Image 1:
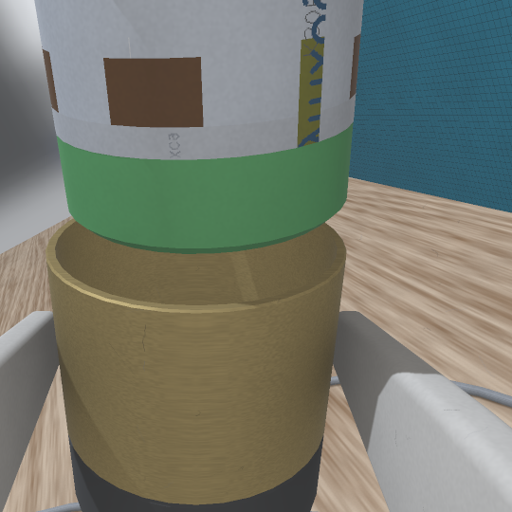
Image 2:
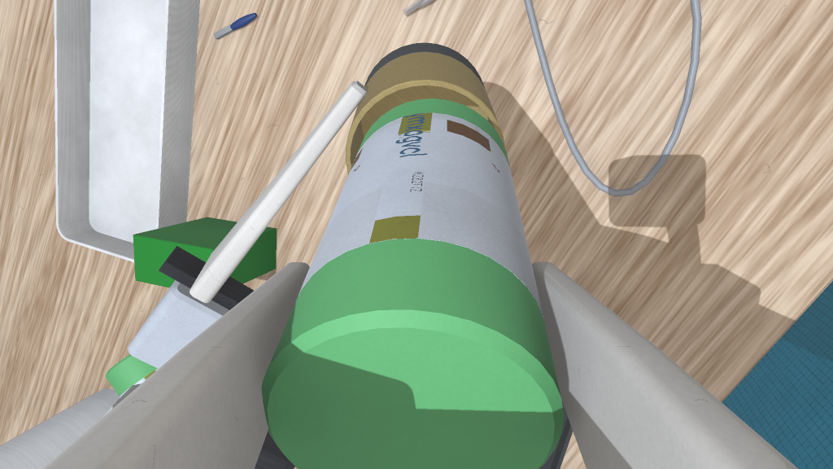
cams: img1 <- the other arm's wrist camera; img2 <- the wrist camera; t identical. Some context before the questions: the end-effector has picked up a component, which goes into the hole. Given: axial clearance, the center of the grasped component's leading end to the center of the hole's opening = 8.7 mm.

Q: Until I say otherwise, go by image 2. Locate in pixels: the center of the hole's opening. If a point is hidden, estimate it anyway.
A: [425, 160]
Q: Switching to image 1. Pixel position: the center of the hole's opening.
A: [196, 238]
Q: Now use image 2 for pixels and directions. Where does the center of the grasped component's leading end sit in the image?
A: [432, 171]
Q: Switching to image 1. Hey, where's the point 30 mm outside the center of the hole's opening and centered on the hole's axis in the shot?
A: [196, 94]
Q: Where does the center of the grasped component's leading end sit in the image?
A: [206, 197]
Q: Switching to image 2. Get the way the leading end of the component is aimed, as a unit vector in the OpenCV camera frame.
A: [0.06, -0.54, 0.84]
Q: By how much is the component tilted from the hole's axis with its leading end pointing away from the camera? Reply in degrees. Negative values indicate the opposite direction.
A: 0
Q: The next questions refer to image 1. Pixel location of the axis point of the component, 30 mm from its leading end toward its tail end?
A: [200, 46]
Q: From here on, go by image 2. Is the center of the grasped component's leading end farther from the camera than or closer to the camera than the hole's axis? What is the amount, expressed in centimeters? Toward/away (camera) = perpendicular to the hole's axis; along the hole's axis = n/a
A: Farther, 0.06 cm
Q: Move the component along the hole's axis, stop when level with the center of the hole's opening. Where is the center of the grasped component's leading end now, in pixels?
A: [431, 162]
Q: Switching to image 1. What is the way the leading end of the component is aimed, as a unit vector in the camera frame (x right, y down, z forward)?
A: [0.05, 0.88, 0.47]
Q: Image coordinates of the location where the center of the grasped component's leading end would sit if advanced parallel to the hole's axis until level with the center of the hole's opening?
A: [206, 235]
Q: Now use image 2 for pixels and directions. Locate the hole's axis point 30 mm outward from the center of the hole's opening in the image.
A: [426, 196]
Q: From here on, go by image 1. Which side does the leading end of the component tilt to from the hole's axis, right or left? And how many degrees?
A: Right, 3°
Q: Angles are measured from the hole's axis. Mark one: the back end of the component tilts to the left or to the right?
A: left
